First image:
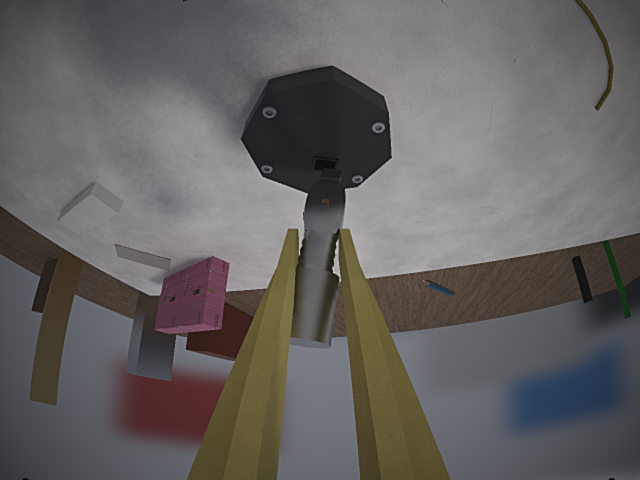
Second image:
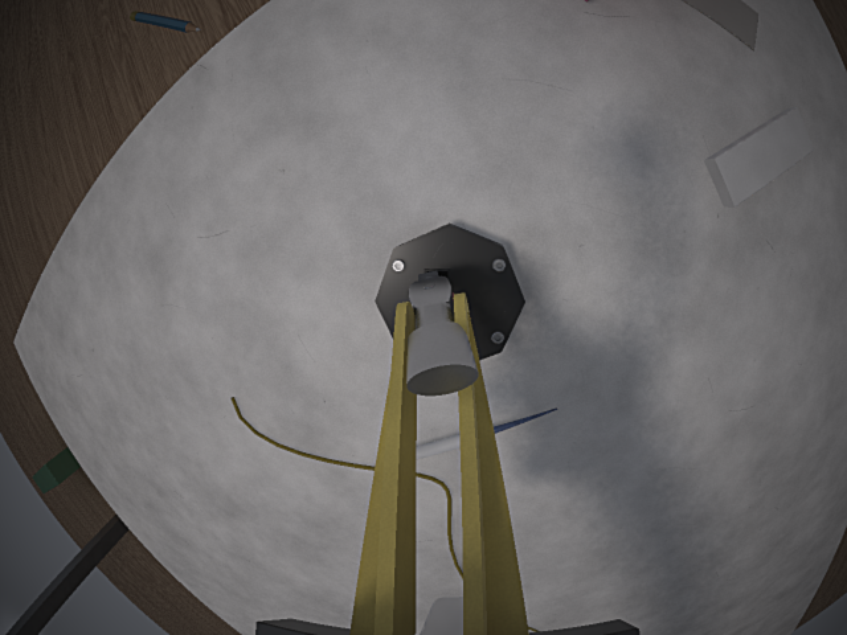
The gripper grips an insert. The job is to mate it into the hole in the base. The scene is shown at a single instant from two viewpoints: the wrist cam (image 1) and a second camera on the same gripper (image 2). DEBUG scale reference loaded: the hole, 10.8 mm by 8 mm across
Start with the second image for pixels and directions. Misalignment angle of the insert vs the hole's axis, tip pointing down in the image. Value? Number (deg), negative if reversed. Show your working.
Tip at (428, 278)
50 mm back along its center line: (434, 320)
If it were straight, that would be at (412, 305)
The difference has a component of 15.0 px down in the image
At about 2.57 px/mm, that's 15.0 / 2.57 = 5.8 mm
Its rear end leans asin(5.8 / 50) = 7° that way, so its tip points up in the image
=> -7

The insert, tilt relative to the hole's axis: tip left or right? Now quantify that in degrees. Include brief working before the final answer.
Tip at (428, 278)
50 mm back along its center line: (434, 320)
If it were straight, that would be at (412, 305)
The difference has a component of 21.4 px right
At about 2.67 px/mm, that's 21.4 / 2.67 = 8.0 mm
Its rear end leans asin(8.0 / 50) = 9° that way, so its tip points left
=> Left, 9°

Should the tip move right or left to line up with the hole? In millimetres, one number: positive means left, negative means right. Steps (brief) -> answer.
Tip at (428, 278), hole at (437, 278)
Gap along the axis ≈ 4.3 mm
Pushed straight in, it lands at (429, 277)
Its miss has a component of 7.7 px left
Scale that way ≈ 1.96 px/mm
Offset = 7.7 / 1.96 = 3.9 mm
=> -3.9

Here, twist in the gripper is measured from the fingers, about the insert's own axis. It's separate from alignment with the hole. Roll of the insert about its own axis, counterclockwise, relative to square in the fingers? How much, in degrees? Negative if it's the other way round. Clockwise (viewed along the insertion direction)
-1
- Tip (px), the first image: (331, 173)
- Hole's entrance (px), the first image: (325, 165)
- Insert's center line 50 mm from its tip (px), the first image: (318, 248)
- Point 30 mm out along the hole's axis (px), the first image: (325, 211)
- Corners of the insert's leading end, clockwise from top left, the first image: (323, 167), (340, 169), (340, 179), (323, 177)
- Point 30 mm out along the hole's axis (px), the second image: (430, 292)
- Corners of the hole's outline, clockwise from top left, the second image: (426, 271), (448, 271), (448, 286), (427, 286)
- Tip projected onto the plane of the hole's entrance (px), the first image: (331, 167)
